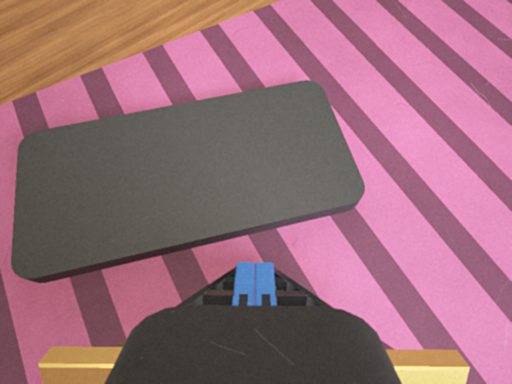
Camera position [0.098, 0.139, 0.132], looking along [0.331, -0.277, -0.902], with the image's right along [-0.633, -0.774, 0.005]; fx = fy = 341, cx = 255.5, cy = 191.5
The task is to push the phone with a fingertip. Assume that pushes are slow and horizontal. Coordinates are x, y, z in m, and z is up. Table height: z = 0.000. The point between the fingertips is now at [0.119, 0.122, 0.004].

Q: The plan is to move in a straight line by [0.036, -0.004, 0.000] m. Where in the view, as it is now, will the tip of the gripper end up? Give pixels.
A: [207, 199]

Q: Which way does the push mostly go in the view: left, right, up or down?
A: up

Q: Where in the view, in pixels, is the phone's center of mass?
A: [188, 170]

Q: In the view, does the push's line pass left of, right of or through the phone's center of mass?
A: Through it

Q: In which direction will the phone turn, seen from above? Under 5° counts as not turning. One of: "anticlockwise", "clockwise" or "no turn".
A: no turn
